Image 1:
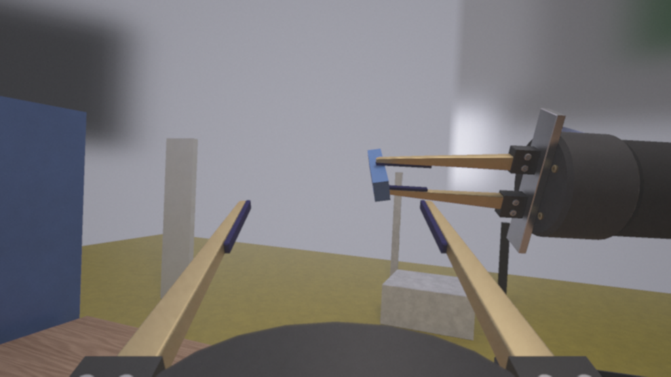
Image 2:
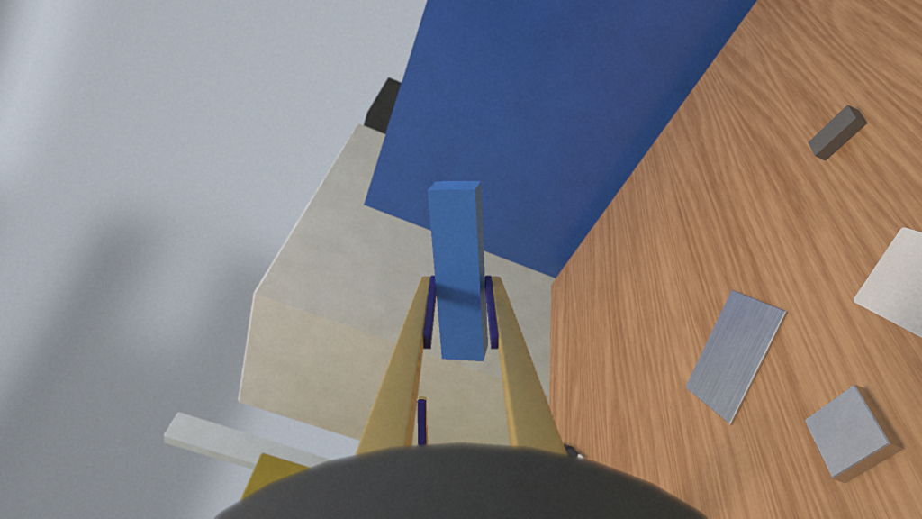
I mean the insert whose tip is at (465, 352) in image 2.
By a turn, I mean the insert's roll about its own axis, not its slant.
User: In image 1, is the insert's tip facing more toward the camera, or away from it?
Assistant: toward

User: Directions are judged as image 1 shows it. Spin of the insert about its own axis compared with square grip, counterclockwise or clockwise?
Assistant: counterclockwise
